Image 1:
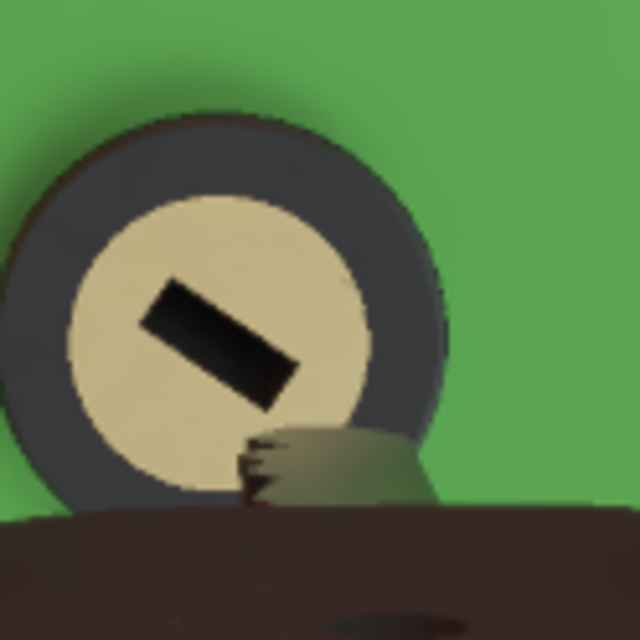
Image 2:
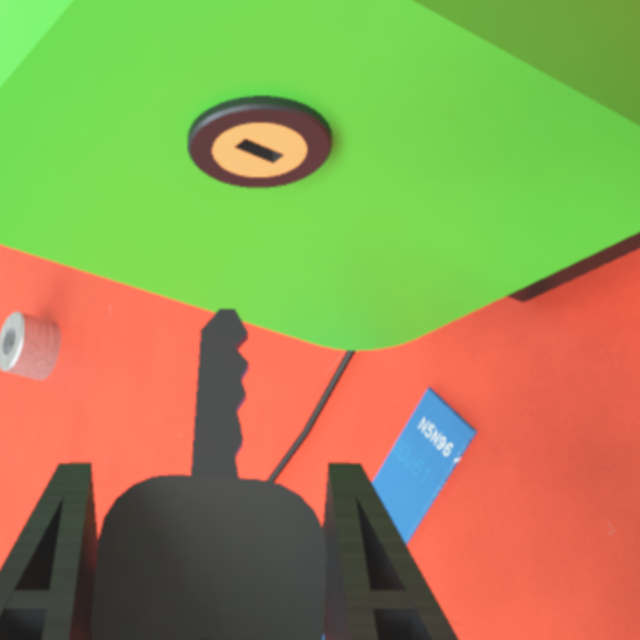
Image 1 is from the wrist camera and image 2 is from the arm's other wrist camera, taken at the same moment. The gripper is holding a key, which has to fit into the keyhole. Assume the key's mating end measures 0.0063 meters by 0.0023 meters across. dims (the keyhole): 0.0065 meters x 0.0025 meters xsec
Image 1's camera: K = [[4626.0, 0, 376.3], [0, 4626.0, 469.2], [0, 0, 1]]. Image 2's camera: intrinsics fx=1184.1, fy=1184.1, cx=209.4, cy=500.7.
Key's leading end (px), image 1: (316, 456)
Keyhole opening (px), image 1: (219, 344)
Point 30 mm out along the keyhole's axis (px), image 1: (199, 471)
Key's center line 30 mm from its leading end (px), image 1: (366, 602)
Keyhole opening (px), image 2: (259, 150)
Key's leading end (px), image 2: (227, 312)
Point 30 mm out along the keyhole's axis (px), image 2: (259, 363)
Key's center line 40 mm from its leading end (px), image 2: (207, 632)
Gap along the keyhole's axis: 23.4 mm
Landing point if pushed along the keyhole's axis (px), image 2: (228, 147)
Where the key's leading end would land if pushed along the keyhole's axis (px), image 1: (317, 359)
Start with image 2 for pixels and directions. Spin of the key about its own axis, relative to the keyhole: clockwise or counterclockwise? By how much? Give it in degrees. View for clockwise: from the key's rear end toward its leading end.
Counterclockwise, 35°
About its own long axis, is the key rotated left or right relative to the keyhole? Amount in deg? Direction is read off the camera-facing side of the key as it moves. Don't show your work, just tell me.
Left, 35°
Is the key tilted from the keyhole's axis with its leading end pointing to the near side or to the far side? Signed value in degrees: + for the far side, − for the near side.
-1
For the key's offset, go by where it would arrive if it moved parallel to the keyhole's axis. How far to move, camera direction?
0.7 mm away from the camera.
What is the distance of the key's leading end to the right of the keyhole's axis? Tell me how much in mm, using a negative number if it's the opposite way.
-4.0
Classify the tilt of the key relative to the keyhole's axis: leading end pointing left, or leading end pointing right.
Right
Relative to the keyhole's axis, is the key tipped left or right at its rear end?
Left
